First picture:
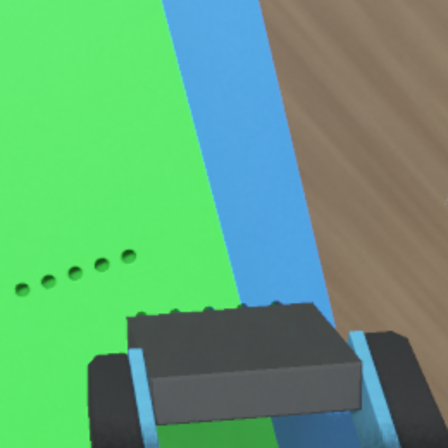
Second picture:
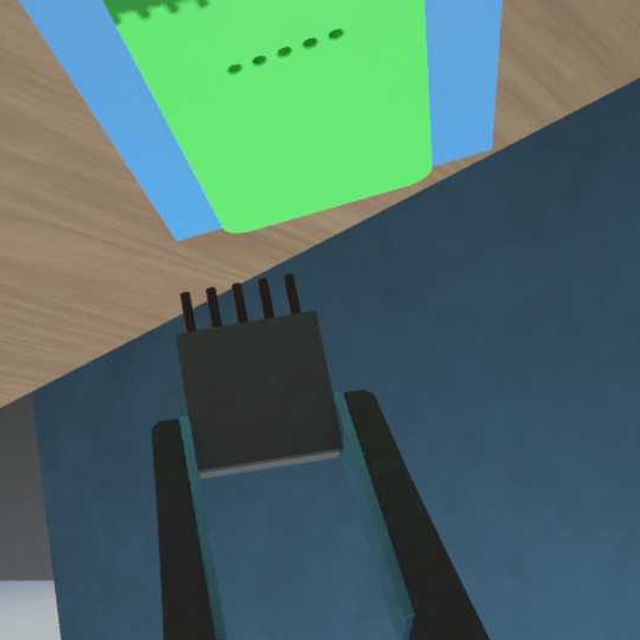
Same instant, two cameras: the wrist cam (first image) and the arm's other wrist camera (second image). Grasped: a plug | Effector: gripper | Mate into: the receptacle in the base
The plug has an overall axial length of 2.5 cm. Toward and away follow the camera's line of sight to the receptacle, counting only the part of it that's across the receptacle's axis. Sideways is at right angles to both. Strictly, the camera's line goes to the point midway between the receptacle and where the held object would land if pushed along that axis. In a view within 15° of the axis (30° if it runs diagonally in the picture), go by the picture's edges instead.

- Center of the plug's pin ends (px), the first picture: (208, 312)
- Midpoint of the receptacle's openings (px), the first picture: (75, 274)
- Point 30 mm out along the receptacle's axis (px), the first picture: (98, 358)
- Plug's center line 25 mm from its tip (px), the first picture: (256, 394)
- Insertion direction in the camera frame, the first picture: [-0.02, -0.40, 0.92]
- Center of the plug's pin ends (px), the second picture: (236, 284)
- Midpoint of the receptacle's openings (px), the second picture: (284, 52)
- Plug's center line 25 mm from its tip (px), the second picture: (269, 464)
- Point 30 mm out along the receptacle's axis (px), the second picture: (326, 249)
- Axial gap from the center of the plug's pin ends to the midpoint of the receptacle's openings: 0.031 m
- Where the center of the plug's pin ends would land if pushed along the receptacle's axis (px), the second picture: (200, 88)
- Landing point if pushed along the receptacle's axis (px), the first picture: (167, 232)

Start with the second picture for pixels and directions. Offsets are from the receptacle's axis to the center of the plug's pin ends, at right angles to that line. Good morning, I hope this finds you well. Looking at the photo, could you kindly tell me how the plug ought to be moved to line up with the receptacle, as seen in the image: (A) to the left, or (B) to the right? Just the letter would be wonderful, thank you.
B

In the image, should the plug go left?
No

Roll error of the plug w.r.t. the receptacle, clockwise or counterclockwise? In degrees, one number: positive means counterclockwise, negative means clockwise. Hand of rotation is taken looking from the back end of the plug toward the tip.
-14

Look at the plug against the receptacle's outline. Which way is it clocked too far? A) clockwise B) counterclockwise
A

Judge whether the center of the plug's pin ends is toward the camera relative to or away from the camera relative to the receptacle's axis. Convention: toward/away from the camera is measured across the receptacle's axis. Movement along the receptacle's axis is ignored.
Away

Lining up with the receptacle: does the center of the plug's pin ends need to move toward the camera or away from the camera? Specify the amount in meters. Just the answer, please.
Toward, 0.003 m

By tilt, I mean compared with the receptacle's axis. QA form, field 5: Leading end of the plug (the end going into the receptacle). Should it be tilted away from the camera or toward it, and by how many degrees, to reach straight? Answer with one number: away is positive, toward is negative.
2°

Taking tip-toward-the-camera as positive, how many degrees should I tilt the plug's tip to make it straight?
-2 degrees

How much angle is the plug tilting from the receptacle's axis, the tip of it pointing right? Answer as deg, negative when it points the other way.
0

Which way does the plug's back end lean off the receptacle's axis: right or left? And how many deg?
0°
